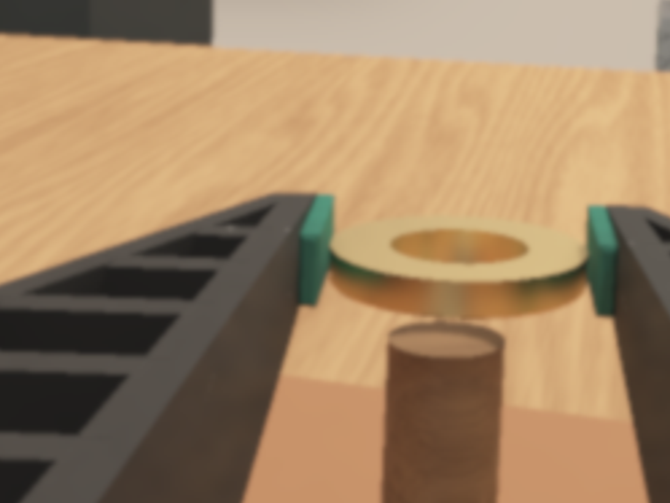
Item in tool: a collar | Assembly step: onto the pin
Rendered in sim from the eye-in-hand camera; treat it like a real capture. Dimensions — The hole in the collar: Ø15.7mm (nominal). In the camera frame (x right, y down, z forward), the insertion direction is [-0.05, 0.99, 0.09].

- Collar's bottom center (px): (457, 282)
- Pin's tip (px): (446, 338)
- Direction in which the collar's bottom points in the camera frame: [-0.05, 0.99, 0.09]
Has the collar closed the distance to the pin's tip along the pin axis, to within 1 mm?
No
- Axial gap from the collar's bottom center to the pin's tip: 6.3 mm
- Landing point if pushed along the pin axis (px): (455, 337)
